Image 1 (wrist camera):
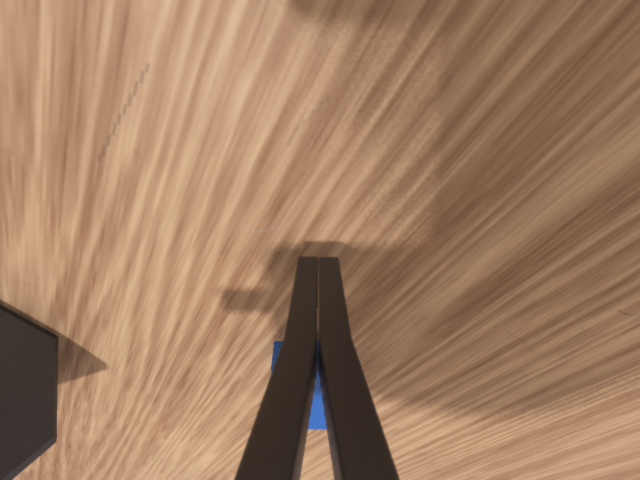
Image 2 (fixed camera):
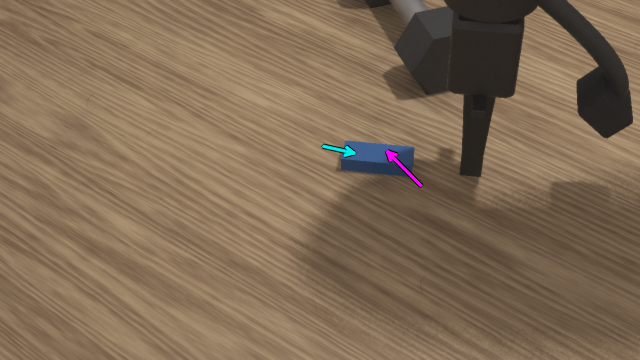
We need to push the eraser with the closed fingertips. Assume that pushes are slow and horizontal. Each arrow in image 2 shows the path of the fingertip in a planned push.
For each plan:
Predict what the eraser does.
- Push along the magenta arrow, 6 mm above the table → It slides, and turns counterclockwise by about 45° (seen from above).
